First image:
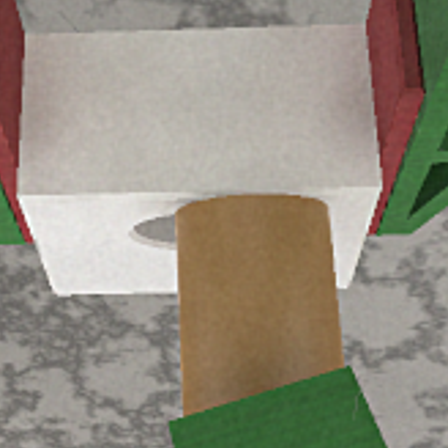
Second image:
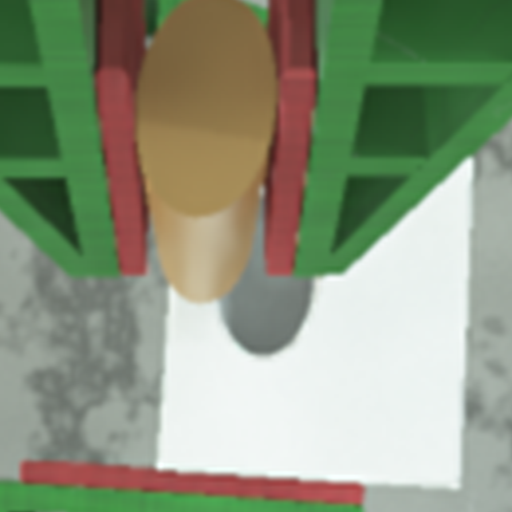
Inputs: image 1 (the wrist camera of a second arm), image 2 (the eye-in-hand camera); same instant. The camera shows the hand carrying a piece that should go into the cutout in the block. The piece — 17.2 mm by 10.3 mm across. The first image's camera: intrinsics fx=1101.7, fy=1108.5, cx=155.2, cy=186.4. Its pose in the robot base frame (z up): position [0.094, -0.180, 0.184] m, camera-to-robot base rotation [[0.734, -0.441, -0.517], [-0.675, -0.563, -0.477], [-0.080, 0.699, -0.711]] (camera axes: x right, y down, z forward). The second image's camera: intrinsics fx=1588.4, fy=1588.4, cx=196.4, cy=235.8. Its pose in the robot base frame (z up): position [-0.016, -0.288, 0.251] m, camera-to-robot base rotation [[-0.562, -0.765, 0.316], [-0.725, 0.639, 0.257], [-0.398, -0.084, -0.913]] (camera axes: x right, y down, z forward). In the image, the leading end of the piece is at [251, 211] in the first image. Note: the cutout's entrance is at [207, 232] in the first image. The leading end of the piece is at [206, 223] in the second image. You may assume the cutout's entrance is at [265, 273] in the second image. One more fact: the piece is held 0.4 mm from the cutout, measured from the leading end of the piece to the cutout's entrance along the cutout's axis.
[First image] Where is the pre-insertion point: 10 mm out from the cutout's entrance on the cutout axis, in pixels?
[210, 314]

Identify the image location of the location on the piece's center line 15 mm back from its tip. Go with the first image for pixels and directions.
[261, 344]

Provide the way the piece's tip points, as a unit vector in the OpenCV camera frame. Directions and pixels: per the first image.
[-0.03, -0.92, 0.39]

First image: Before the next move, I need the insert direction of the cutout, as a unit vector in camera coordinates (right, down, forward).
[-0.01, -0.91, 0.42]

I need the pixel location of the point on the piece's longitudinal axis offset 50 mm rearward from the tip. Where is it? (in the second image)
[206, 108]

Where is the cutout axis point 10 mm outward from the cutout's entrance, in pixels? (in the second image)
[265, 261]

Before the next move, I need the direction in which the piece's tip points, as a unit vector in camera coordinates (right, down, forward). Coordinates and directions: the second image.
[0.01, 0.16, 0.99]

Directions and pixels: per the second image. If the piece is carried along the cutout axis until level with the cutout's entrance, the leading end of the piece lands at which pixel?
[206, 224]

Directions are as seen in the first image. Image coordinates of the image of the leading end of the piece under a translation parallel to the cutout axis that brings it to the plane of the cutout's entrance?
[251, 208]

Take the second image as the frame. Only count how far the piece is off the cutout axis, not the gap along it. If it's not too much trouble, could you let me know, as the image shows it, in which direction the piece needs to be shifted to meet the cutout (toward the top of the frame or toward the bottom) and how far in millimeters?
Toward the bottom of the frame, 5 mm

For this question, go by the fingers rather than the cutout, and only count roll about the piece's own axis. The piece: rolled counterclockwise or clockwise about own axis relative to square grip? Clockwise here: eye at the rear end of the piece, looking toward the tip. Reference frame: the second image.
Clockwise

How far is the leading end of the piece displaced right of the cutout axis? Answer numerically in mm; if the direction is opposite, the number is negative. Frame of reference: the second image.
-6

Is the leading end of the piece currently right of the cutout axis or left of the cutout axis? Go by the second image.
Left

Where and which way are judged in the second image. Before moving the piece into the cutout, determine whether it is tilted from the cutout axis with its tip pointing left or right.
Left

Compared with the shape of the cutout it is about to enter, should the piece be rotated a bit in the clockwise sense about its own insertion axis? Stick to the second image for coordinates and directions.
No

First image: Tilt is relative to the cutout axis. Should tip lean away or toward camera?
away
